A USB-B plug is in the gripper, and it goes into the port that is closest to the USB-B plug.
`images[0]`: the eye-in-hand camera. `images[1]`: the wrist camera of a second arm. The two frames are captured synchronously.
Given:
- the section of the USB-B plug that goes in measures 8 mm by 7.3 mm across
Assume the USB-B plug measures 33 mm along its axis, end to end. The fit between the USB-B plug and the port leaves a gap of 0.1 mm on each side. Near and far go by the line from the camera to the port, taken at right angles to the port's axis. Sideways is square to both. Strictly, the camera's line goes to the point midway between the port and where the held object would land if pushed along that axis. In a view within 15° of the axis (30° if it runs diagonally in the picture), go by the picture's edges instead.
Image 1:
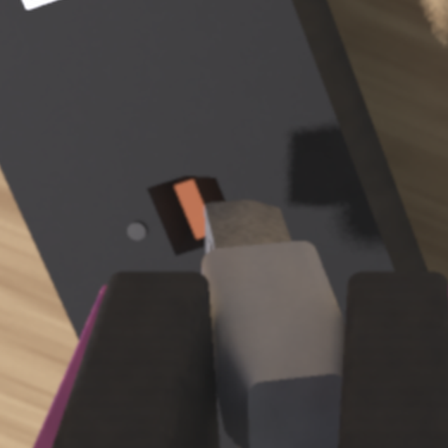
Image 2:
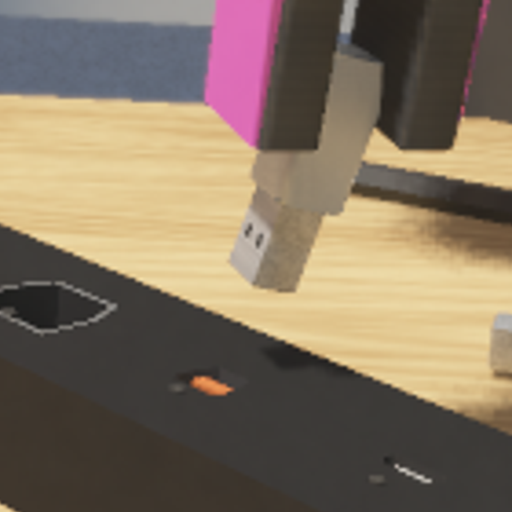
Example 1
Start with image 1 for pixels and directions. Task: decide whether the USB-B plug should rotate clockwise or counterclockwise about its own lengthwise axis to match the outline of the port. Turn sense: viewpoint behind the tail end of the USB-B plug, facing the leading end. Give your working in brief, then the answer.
Across its leading end, its midline runs from (205, 239) to (279, 232)
Matched to the port, that would run from (208, 250) to (277, 221)
So it's rolled about 20° clockwise
So: Counterclockwise
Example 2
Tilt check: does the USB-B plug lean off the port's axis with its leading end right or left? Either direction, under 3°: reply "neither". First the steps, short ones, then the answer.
Leading end at (242, 236)
30 mm back along its center line: (291, 401)
If it were straight, that would be at (184, 376)
The difference has a component of 108.2 px right
At about 12.67 px/mm, that's 108.2 / 12.67 = 8.5 mm
Its tail end leans asin(8.5 / 30) = 16° that way, so its leading end points left
So: Left
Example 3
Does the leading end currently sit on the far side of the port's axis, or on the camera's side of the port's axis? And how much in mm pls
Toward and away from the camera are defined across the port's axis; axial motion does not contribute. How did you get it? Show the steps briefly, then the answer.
Image 1: leading end at (242, 236), port at (193, 212)
Image 2: leading end at (263, 279), port at (214, 380)
Let g be the gap along the axis, d the offset away from image 1's camera, and s the offset to the right in image 1
s ≈ 5.6 mm
In image 1 it looks -0.1 mm out along the axis: 0.39 g + 0.92 d - 0.04 s = -0.1
In image 2 it looks 13.4 mm out along the axis: 0.93 g - 0.36 d - 0.01 s = 13.4
Solving: g = 12.5 mm, d = -5.2 mm
So: Camera's side, 5.2 mm
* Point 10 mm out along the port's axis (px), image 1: (175, 246)
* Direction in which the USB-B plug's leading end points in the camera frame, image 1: [-0.22, -0.39, 0.89]
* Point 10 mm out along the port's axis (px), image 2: (218, 307)
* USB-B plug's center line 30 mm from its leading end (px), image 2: (341, 70)
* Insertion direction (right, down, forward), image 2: [-0.05, 0.98, 0.20]
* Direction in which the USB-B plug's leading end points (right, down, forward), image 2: [-0.33, 0.93, 0.17]
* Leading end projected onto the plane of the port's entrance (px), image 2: (257, 368)
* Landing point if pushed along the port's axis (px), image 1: (260, 193)
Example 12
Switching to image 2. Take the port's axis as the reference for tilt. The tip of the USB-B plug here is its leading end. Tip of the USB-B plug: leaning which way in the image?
Left
